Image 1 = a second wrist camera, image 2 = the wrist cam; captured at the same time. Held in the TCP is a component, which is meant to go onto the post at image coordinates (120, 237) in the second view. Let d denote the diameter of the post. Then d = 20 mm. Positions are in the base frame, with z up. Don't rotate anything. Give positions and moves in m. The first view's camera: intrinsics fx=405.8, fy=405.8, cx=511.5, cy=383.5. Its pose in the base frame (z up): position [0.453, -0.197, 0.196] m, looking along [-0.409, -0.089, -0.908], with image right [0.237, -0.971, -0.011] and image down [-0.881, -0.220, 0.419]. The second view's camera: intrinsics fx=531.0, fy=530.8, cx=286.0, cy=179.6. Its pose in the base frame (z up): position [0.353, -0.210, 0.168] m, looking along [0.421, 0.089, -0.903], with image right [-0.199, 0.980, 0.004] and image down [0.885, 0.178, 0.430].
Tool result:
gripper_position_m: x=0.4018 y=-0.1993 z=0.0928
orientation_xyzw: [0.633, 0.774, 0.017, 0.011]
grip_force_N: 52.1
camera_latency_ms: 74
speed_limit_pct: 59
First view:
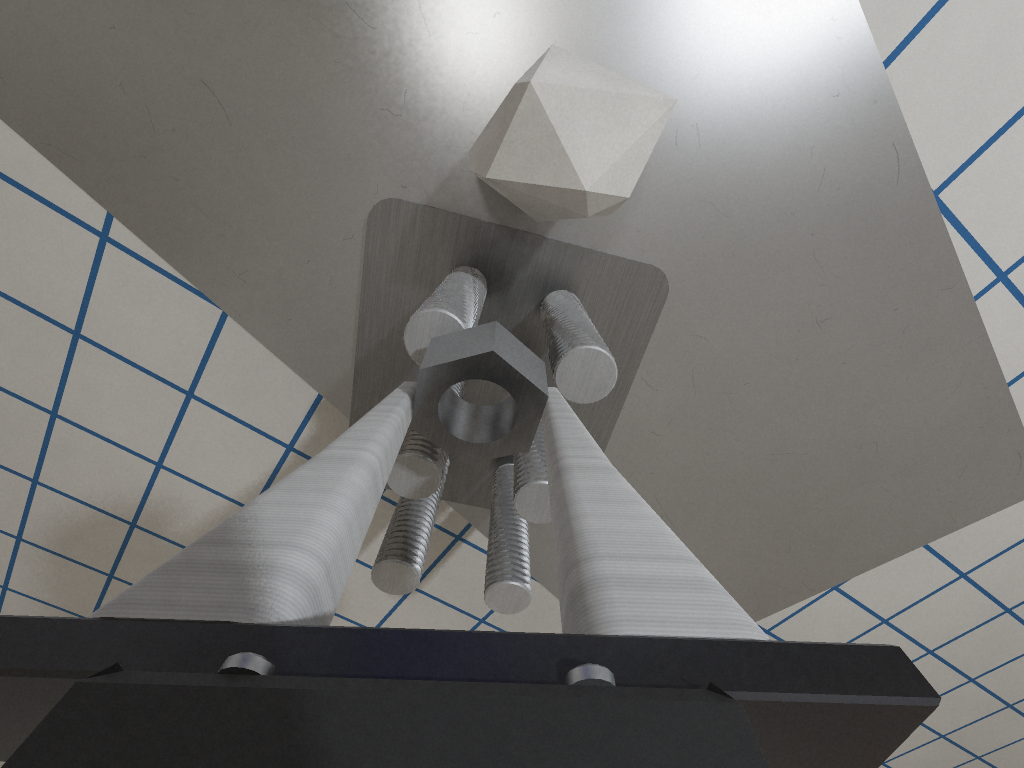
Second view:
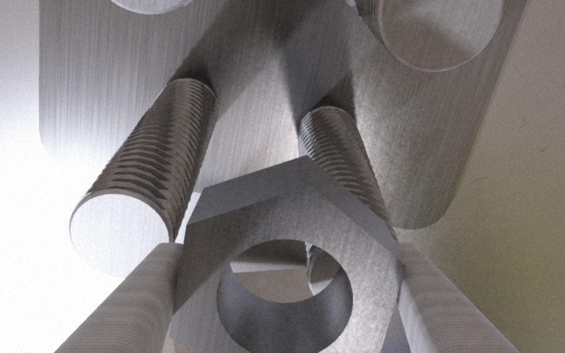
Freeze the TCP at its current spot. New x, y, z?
x=0.4018 y=-0.1993 z=0.0928

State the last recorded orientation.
[0.633, 0.774, 0.017, 0.011]

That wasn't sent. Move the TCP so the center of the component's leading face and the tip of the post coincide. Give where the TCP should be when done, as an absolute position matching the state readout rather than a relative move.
x=0.4075 y=-0.2294 z=0.0881
